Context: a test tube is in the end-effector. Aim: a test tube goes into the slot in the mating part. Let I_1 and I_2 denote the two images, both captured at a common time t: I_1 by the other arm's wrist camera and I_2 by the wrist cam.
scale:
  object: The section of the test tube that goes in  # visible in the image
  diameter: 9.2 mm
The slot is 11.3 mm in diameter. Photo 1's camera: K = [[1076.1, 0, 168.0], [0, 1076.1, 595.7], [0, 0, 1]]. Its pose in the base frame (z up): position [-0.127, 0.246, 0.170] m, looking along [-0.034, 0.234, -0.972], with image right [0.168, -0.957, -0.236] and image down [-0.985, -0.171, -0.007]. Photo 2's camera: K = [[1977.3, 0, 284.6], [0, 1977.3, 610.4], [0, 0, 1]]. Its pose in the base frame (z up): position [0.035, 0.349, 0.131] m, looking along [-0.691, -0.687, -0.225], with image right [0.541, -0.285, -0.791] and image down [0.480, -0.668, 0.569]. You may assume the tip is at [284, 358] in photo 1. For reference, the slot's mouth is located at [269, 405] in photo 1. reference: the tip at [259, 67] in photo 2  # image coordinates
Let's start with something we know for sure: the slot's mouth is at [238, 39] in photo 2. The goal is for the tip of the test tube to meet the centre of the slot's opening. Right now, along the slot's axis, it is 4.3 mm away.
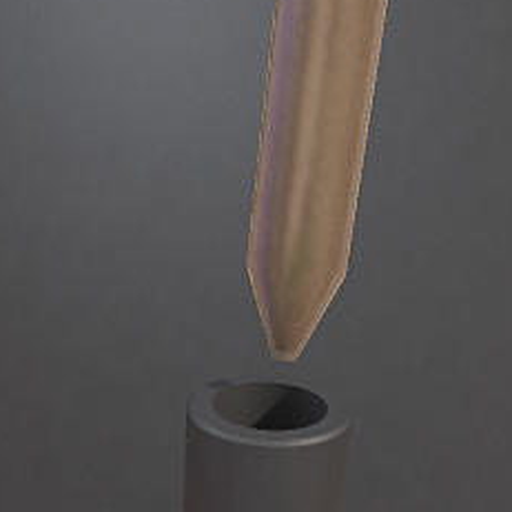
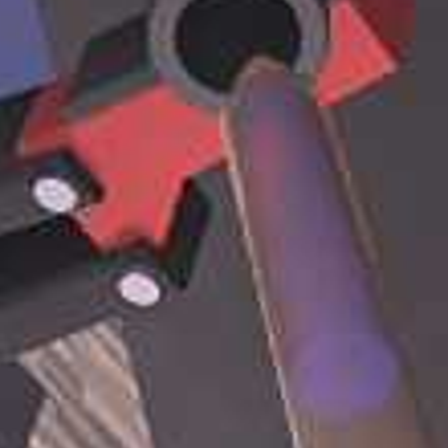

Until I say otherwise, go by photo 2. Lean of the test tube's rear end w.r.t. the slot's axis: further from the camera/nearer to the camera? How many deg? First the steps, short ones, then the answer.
Tip at [259, 67]
30 mm back along its center line: [315, 270]
If it were straight, that would be at [264, 277]
The difference has a component of 4.4 px nearer to the camera
At about 10.81 px/mm, that's 4.4 / 10.81 = 0.4 mm
Its rear end leans asin(0.4 / 30) = 1° that way, so its tip points further from the camera
So: nearer, 1°
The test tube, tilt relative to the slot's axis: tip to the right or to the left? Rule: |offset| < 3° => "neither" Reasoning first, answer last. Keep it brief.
Tip at [259, 67]
30 mm back along its center line: [315, 270]
If it were straight, that would be at [264, 277]
The difference has a component of 50.9 px to the right
At about 13.23 px/mm, that's 50.9 / 13.23 = 3.8 mm
Its rear end leans asin(3.8 / 30) = 7° that way, so its tip points to the left
So: left
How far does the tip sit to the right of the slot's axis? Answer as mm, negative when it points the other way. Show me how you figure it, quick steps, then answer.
Tip at [259, 67], slot at [238, 39]
Gap along the axis ≈ 4.3 mm
Pushed straight in, it lands at [259, 41]
Its miss has a component of 21.0 px to the right
Scale that way ≈ 11.42 px/mm
Offset = 21.0 / 11.42 = 1.8 mm
So: 1.8
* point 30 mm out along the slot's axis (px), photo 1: [296, 63]
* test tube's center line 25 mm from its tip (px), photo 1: [322, 68]
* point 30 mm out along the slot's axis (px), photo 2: [239, 241]
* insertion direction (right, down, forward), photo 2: [-0.02, -0.72, 0.69]
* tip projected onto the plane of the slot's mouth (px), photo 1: [280, 399]
